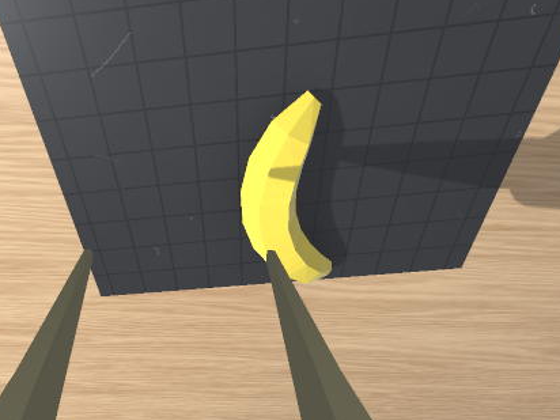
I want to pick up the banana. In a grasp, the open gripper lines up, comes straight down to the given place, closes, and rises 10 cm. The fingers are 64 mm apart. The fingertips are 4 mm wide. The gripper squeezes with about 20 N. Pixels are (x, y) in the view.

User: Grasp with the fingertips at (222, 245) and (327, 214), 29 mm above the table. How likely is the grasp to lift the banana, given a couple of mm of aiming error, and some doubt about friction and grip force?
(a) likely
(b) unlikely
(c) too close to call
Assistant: c
